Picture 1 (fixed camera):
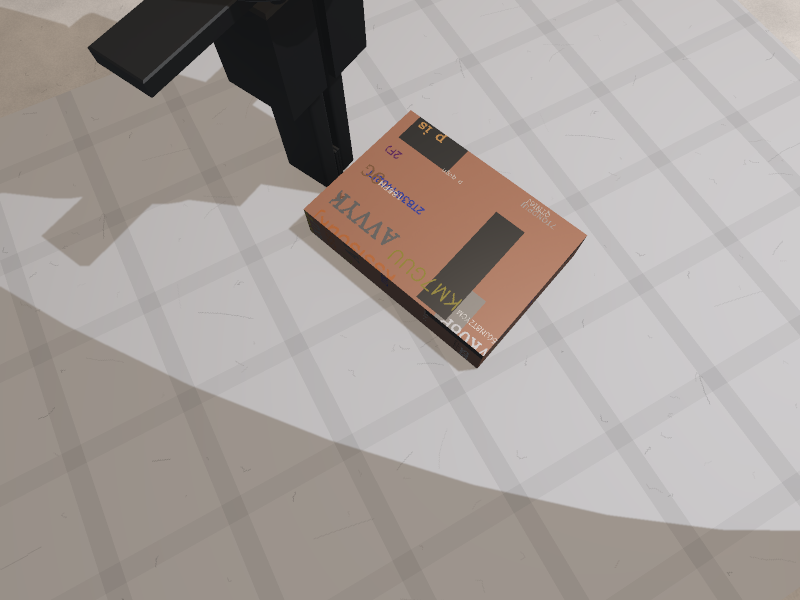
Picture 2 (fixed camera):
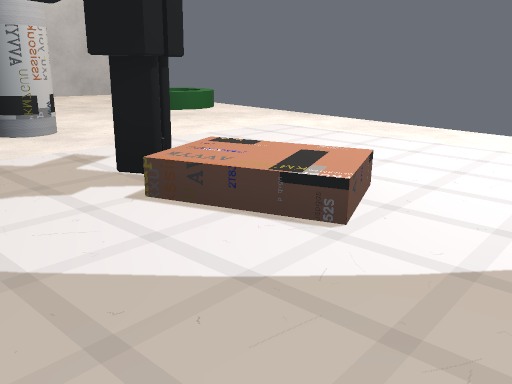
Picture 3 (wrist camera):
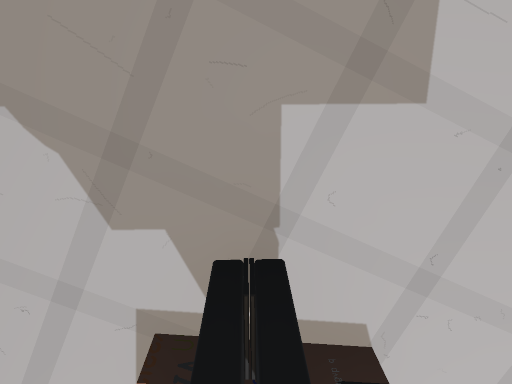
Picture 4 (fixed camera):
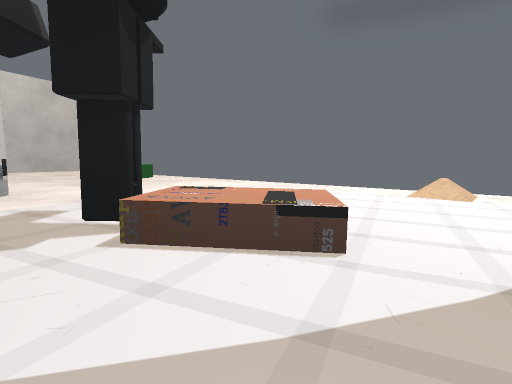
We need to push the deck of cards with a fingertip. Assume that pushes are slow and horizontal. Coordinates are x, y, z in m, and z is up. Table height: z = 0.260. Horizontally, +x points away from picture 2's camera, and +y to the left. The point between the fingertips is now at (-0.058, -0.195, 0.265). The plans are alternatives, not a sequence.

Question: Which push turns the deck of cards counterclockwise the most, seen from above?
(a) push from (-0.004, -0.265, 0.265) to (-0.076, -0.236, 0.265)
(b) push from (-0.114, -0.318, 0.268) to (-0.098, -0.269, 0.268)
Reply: (a)

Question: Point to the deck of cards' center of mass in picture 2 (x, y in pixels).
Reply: (265, 171)

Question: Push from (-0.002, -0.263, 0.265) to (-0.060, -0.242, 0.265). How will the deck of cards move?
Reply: It slides, and turns counterclockwise by about 20° (seen from above).

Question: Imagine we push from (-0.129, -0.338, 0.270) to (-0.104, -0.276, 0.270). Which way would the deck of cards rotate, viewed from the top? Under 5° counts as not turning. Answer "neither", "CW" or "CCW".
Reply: CW

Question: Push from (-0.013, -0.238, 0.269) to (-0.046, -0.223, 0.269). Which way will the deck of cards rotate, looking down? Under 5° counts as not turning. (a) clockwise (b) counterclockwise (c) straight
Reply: b

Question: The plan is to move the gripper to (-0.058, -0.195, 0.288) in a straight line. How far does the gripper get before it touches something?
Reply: All the way

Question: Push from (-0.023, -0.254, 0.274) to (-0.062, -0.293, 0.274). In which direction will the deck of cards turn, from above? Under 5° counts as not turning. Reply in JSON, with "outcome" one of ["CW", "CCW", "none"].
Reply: {"outcome": "CW"}
